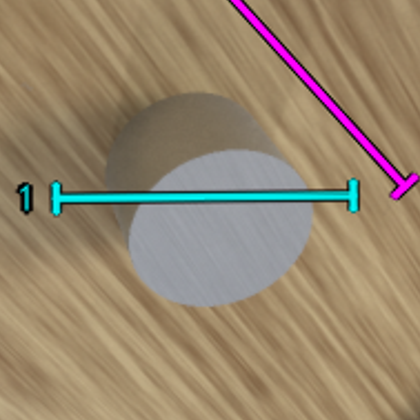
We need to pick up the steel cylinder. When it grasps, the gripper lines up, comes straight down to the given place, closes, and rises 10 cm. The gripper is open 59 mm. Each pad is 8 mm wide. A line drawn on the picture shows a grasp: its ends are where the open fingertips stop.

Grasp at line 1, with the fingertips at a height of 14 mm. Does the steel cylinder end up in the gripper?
Yes
